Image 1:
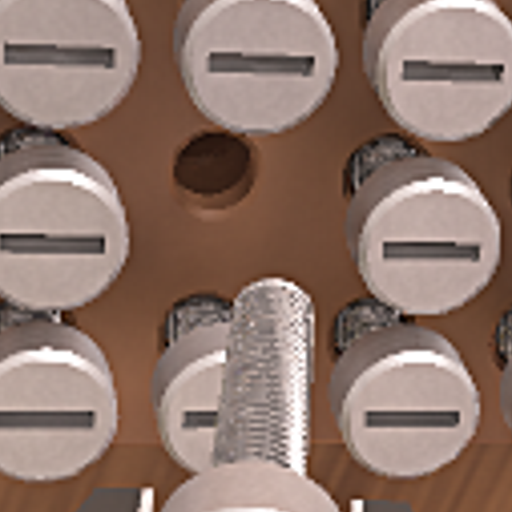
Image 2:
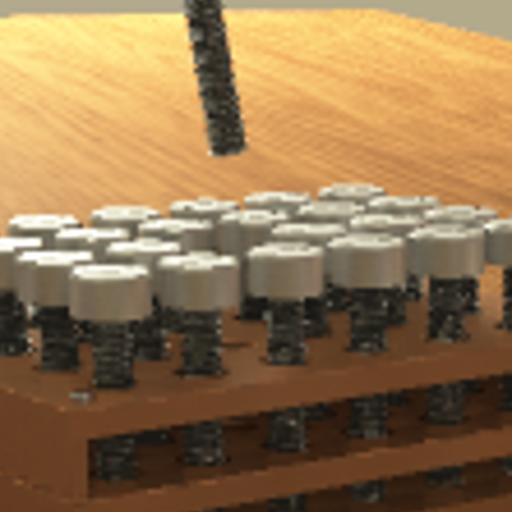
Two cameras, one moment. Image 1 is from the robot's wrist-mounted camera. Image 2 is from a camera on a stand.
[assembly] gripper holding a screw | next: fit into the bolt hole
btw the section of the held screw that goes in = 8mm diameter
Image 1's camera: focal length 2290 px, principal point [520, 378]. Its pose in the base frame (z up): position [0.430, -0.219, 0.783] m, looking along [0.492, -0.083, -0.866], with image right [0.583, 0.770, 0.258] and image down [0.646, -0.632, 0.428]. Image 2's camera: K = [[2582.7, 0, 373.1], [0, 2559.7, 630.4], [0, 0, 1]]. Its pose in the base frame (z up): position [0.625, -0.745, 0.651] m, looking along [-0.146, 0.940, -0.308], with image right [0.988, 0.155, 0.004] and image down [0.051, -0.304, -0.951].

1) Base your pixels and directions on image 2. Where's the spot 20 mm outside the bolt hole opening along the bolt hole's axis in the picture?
[229, 243]
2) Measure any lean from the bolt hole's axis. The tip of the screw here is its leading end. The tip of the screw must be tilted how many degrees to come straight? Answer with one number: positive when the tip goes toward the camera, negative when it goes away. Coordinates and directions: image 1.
+4°
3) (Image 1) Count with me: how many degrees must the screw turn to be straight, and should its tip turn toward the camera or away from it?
4 degrees, toward the camera.
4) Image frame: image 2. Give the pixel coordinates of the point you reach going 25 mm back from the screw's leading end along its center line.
[206, 24]
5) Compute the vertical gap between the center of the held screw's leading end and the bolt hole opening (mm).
38.0 mm
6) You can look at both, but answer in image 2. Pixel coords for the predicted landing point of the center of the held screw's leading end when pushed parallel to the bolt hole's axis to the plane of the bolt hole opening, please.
[231, 343]
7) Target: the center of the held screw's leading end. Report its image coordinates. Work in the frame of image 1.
[273, 315]
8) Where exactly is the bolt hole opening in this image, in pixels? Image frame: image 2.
[231, 343]
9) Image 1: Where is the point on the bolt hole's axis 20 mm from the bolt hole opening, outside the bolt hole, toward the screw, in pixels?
[244, 243]
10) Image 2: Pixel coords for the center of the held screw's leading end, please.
[228, 151]
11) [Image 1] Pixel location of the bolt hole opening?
[216, 174]
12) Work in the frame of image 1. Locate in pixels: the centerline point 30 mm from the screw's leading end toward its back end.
[259, 462]
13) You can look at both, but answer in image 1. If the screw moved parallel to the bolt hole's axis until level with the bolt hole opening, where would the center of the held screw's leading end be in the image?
[216, 175]
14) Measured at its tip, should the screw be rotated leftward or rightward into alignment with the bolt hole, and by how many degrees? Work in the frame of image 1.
Leftward, 11°
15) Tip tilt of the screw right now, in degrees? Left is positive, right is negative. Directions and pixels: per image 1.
-11°
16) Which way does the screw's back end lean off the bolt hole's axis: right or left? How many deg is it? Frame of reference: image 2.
Left, 9°
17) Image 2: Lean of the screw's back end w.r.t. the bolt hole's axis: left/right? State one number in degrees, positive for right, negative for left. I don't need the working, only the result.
-9
